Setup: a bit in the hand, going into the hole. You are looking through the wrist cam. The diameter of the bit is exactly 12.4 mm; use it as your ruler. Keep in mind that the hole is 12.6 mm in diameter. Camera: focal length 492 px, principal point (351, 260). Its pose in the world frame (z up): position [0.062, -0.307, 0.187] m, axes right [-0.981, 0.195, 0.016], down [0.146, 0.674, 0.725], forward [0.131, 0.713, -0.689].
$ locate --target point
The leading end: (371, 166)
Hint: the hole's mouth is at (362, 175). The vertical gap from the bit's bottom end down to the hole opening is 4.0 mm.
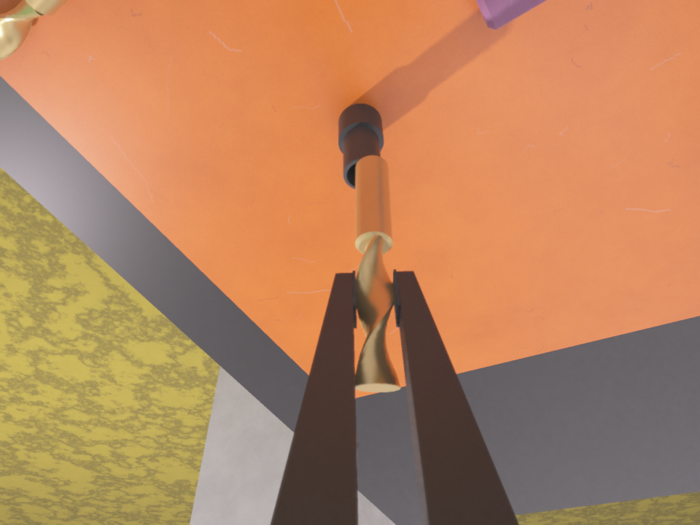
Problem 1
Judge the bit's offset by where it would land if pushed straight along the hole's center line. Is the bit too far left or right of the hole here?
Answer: right
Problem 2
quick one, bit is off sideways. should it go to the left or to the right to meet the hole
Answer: to the left
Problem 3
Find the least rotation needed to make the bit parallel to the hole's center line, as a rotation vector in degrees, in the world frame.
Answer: [5, -2, 0]
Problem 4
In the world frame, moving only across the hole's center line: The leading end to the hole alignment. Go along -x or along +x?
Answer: +x
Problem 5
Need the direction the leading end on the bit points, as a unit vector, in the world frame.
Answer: [-0.04, -0.08, -1.00]
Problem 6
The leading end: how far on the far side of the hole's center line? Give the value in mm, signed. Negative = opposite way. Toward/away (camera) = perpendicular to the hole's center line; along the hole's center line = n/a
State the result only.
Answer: -7
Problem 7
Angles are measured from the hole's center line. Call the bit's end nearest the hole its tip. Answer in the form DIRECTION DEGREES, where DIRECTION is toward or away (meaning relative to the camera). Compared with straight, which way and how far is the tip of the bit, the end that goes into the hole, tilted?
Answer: toward 5
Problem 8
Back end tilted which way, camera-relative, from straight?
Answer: Away from the camera.
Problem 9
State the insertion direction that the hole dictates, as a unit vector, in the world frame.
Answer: [0.00, 0.00, -1.00]
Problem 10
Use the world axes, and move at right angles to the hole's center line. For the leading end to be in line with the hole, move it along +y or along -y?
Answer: +y
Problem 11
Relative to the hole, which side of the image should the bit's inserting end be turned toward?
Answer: Left
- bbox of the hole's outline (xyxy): [346, 162, 378, 188]
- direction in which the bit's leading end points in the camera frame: [0.01, -0.78, 0.62]
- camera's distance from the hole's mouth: 19.6 cm
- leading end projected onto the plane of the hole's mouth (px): (371, 159)
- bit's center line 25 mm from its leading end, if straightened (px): (375, 209)
